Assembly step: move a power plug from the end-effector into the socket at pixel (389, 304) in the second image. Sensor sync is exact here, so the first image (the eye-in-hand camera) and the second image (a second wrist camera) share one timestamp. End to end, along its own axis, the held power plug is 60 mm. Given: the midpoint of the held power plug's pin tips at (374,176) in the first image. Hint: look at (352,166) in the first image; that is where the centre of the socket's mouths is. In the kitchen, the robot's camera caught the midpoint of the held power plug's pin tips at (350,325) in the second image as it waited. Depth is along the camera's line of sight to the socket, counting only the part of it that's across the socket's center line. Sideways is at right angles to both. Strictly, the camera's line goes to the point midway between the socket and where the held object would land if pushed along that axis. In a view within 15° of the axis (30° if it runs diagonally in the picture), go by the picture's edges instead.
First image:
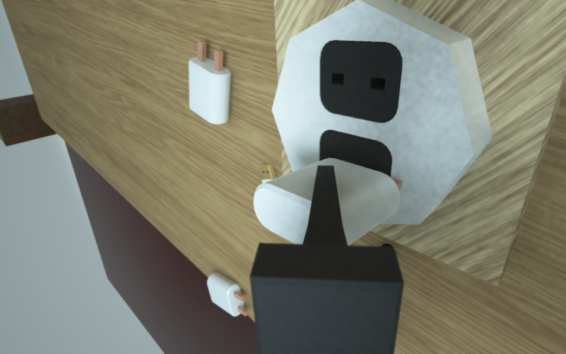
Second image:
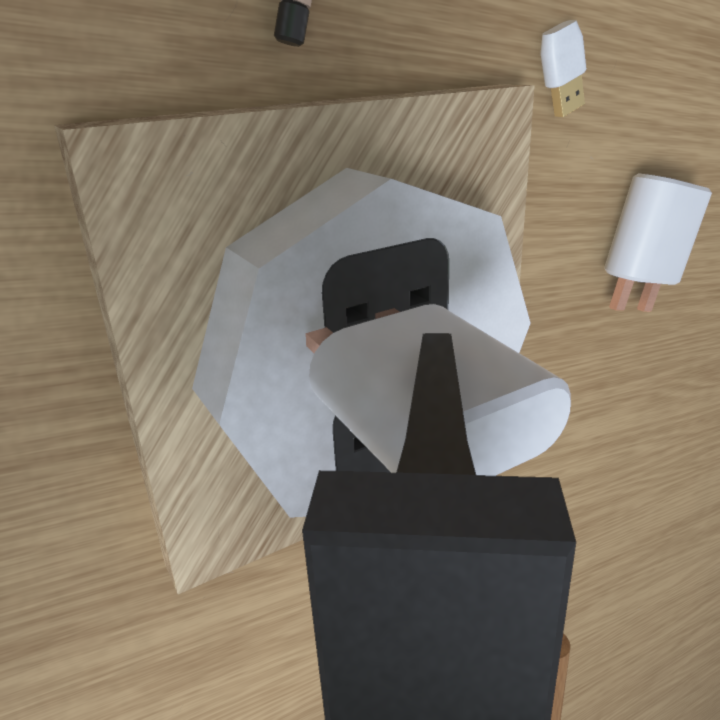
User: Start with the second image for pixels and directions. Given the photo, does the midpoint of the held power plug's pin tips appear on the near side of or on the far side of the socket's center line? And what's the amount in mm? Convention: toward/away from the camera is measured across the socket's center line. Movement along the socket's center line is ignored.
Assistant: near side, 11.5 mm
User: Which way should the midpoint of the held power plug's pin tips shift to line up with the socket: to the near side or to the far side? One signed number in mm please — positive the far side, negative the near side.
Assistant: 11.5
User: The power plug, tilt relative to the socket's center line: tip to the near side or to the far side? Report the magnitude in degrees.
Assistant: near side, 3°
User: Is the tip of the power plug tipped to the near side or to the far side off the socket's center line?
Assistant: near side
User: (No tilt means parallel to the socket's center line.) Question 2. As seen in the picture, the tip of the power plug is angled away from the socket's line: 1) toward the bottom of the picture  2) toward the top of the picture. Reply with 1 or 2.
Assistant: 2
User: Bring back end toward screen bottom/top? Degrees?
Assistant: Toward screen top, 4°
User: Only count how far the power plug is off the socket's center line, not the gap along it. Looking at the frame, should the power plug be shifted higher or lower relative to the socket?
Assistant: Higher
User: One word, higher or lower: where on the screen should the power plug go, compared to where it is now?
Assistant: higher
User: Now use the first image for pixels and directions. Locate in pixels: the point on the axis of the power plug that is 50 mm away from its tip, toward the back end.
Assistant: (308,210)
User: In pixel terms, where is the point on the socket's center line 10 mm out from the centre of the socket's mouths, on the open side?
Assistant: (340,173)
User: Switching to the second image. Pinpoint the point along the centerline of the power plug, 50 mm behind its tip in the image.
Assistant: (467,417)
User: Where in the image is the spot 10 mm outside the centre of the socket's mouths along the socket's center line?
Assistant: (409,315)
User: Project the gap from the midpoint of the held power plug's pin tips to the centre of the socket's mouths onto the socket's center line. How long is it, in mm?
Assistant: 4.2 mm
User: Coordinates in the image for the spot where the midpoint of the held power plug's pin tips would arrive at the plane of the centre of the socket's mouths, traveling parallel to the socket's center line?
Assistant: (343,321)
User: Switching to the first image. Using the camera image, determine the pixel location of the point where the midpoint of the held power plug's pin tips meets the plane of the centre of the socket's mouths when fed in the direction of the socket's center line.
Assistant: (379,173)
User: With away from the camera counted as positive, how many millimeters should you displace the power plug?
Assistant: 12.3 mm
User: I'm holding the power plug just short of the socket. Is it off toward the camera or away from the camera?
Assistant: It's off toward the camera.
